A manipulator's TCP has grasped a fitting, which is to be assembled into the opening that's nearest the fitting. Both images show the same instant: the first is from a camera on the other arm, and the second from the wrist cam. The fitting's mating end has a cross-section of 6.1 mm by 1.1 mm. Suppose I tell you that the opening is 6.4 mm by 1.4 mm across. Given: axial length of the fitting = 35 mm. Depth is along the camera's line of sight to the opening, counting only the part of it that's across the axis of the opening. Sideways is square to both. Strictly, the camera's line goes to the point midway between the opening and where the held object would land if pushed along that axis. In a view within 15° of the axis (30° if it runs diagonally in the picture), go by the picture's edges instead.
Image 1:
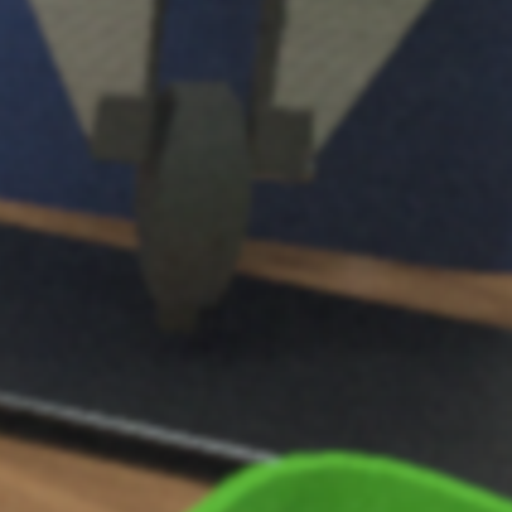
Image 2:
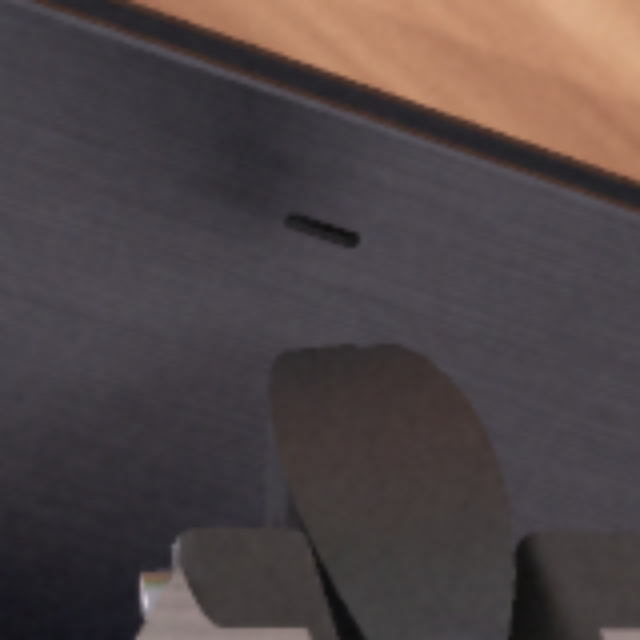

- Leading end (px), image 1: x=175, y=328
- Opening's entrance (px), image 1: x=162, y=400
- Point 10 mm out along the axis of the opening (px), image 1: x=169, y=338
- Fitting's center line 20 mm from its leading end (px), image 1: x=191, y=196
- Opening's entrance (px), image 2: x=322, y=230
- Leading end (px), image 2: x=319, y=352
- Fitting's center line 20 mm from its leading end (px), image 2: x=380, y=528
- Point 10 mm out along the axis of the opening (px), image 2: x=350, y=304
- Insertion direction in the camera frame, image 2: [-0.02, -0.63, 0.78]
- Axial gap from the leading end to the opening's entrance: 9.3 mm
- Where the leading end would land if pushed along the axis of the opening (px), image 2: x=295, y=283
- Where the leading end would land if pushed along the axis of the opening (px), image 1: x=169, y=385
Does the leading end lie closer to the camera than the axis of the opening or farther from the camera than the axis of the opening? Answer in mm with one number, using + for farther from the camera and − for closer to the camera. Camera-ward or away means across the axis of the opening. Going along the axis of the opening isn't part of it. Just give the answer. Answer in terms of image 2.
3.7
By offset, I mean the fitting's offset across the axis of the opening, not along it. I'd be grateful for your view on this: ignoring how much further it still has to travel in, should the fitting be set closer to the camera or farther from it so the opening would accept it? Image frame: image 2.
closer
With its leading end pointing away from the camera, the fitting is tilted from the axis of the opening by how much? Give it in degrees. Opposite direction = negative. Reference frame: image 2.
0
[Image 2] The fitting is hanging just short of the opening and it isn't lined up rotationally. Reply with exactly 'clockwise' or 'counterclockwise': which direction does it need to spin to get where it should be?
clockwise
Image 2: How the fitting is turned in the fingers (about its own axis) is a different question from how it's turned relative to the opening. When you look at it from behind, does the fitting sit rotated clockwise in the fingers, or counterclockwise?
counterclockwise
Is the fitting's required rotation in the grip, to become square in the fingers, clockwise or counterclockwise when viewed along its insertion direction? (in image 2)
Clockwise
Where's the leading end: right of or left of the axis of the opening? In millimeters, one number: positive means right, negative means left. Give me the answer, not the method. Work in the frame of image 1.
0.8
